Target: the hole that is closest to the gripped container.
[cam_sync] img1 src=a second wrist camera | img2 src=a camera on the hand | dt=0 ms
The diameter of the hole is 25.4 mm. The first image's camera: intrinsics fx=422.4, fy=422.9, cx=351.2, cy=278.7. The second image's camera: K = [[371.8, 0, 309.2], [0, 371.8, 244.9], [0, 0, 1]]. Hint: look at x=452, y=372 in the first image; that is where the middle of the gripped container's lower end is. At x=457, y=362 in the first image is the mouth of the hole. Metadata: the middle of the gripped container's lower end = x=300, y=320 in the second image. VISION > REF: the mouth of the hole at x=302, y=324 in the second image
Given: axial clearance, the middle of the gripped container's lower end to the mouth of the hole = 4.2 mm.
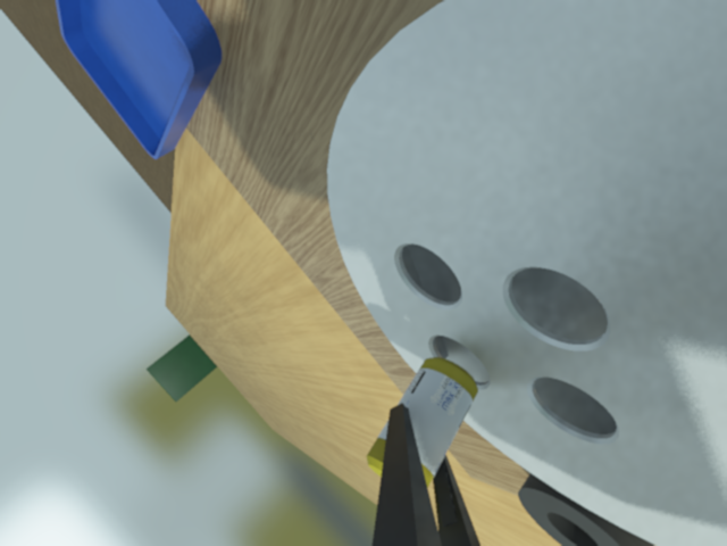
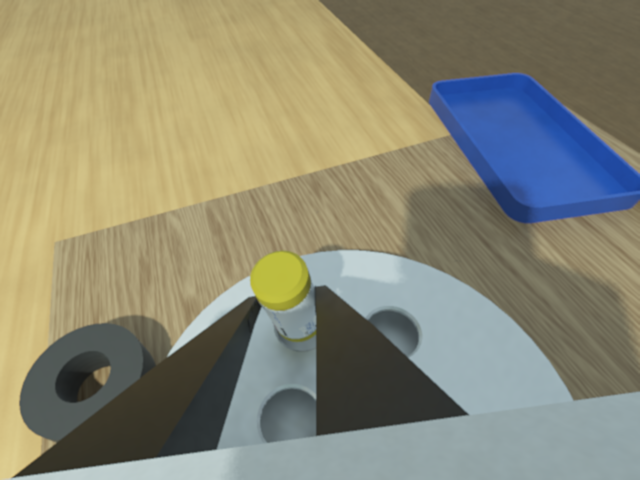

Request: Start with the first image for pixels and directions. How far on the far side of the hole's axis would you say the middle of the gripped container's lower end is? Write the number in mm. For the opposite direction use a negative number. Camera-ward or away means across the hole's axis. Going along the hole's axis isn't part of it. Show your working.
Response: The first image: leading end at x=452, y=372, hole at x=457, y=362
The second image: leading end at x=300, y=320, hole at x=302, y=324
Let g be the gap along the axis, d the offset away from the first image's camera, and s the offset to the right in the first image
s ≈ 0.8 mm
In the first image it looks 4.1 mm out along the axis: 0.9 g + 0.44 d = 4.1
In the second image it looks -1.0 mm across the axis (right is positive): -0.69 d - 0.73 s = -1.0
Solving: g = 4.3 mm, d = 0.6 mm
Answer: 0.6

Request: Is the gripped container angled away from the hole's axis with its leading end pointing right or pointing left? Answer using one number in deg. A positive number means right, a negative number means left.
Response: -9

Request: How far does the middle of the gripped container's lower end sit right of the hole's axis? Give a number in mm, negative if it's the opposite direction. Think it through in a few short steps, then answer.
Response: Leading end at x=452, y=372, hole at x=457, y=362
Gap along the axis ≈ 4.2 mm
Pushed straight in, it lands at x=459, y=364
Its miss has a component of 2.3 px right
Scale that way ≈ 2.74 px/mm
Offset = 2.3 / 2.74 = 0.8 mm
Answer: 0.8

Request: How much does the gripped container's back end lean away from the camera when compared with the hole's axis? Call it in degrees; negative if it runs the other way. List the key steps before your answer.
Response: If it were straight, the gripped container would be seen about 65° from end-on
It's seen about 69° from end-on
Its back end leans 69 - 65 = 4° farther from the camera, so its leading end points closer to the camera
Answer: 4
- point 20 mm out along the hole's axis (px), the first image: x=425, y=400
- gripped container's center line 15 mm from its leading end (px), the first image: x=433, y=405
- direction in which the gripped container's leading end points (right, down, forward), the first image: [0.56, -0.72, 0.41]
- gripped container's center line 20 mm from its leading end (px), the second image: x=291, y=302
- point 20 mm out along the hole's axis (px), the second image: x=300, y=302
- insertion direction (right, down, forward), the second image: [0.02, 0.63, 0.77]
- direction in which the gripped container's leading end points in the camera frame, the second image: [0.17, 0.55, 0.82]
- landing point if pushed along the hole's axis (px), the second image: x=300, y=324

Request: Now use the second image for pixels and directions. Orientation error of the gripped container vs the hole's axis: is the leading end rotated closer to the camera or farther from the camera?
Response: farther
